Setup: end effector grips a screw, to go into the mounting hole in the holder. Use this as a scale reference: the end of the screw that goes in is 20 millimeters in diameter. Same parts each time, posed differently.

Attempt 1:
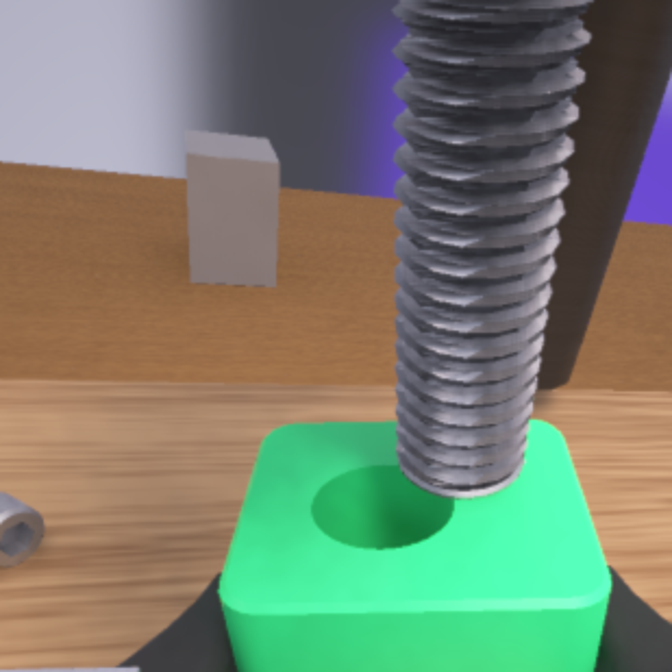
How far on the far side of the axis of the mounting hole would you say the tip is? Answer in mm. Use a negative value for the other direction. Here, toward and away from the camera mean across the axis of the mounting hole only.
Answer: 9.5
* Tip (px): [460, 460]

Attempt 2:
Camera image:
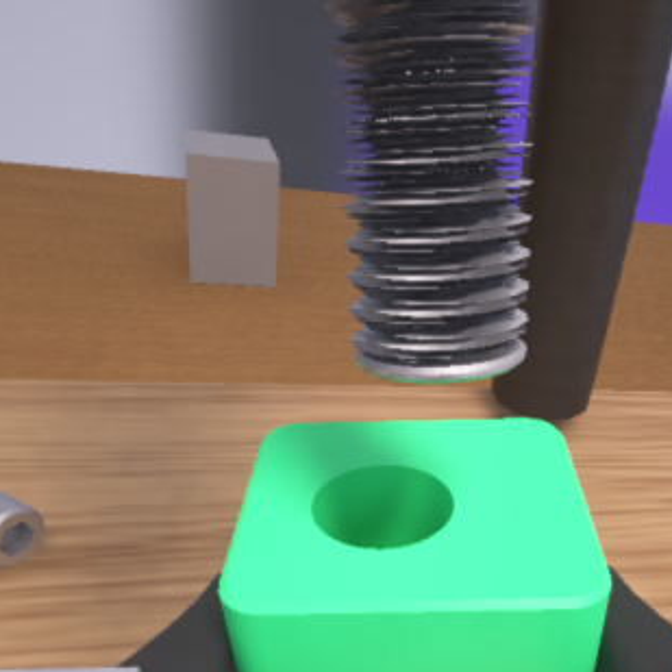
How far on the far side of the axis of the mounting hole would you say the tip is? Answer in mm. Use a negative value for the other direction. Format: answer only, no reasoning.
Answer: -7.8
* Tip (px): [439, 359]

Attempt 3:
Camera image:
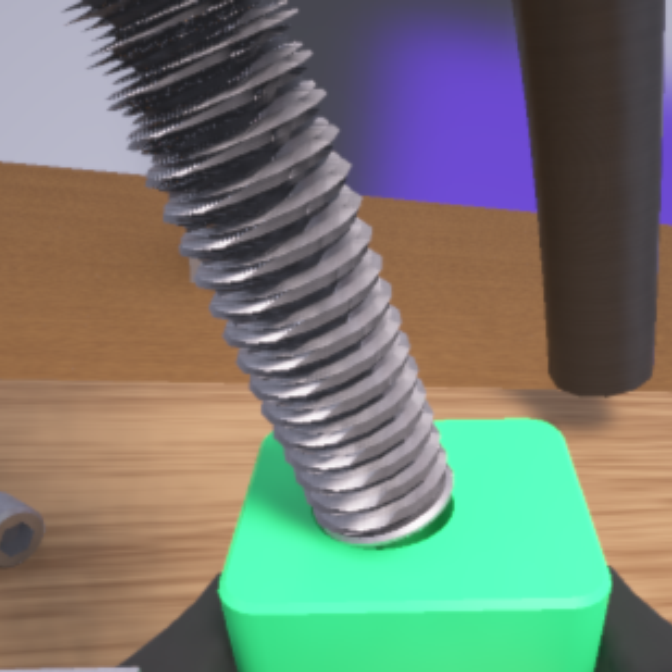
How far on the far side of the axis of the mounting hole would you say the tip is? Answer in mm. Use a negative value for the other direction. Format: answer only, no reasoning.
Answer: -3.0
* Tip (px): [387, 500]

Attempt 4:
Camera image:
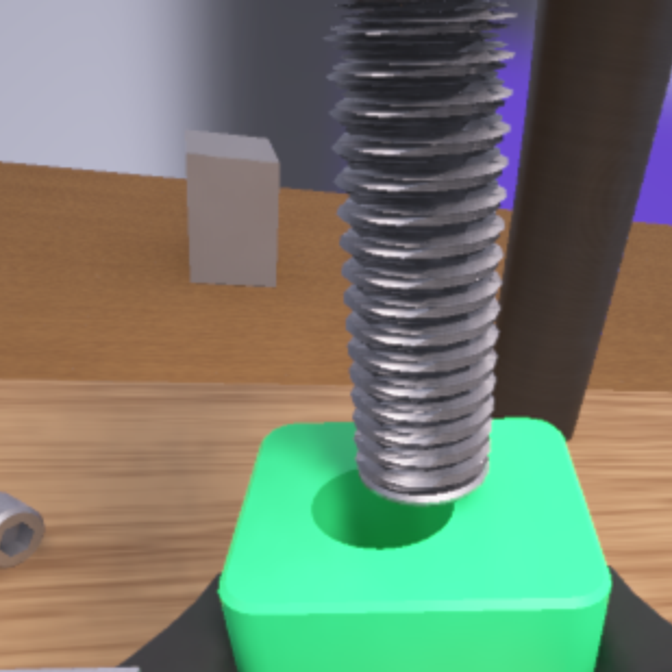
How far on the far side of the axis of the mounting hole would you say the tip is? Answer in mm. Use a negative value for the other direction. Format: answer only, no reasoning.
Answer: 5.3
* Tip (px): [423, 470]

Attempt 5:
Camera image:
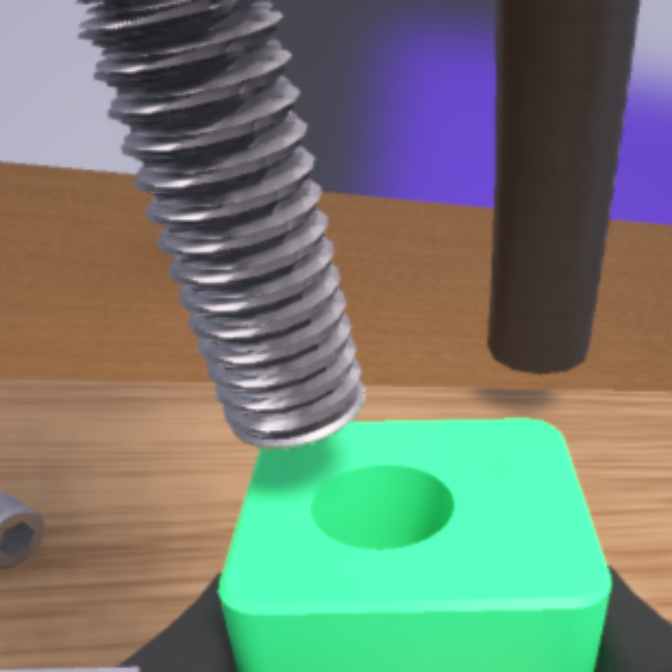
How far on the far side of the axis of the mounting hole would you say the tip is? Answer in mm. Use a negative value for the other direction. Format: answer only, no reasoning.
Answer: 7.8
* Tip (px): [298, 410]

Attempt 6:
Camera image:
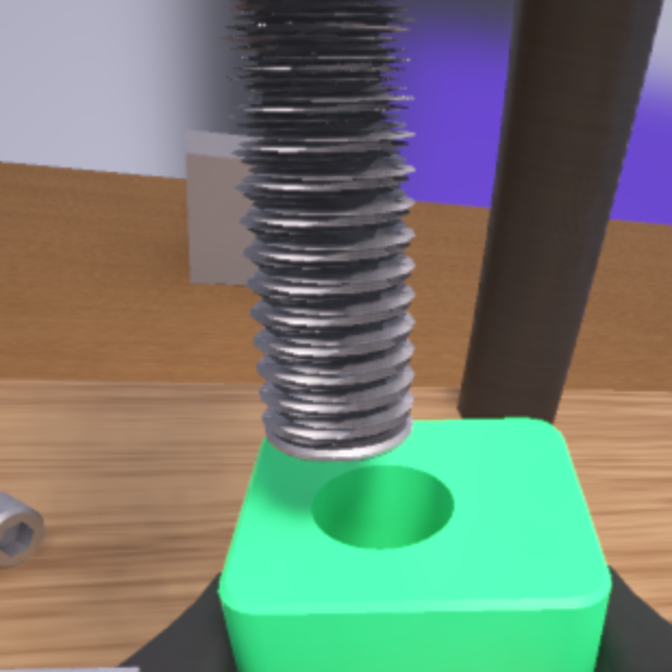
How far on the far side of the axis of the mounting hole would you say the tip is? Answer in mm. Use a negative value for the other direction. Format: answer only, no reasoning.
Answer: -0.4
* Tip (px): [339, 432]

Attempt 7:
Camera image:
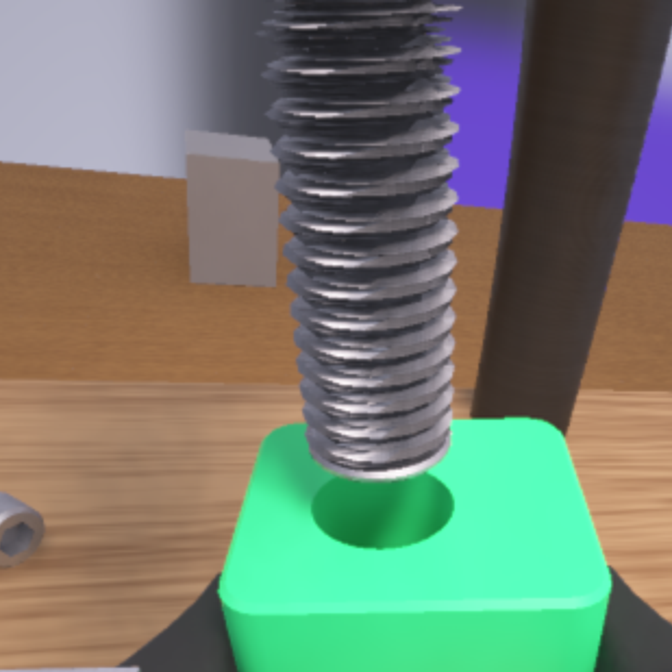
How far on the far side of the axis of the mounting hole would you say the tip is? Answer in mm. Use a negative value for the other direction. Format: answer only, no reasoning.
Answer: 0.0
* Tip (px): [380, 445]

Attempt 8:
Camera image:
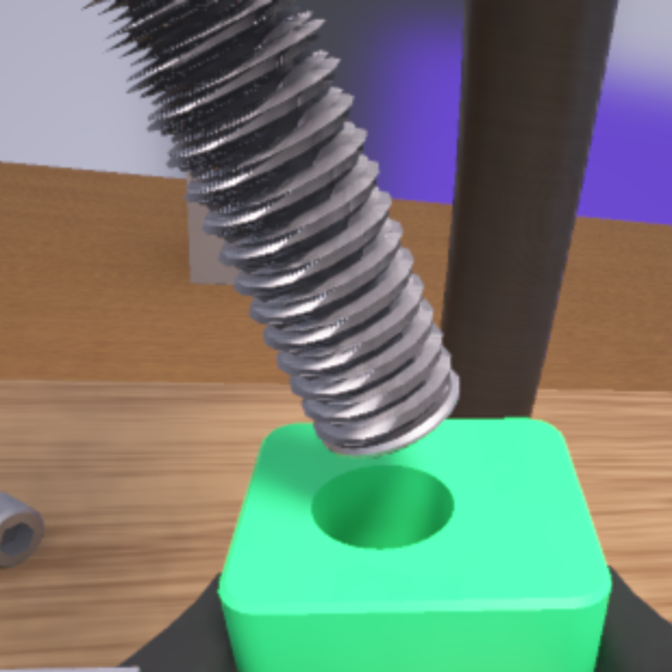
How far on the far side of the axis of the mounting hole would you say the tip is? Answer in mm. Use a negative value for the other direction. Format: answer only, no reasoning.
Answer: -0.6
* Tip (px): [390, 413]
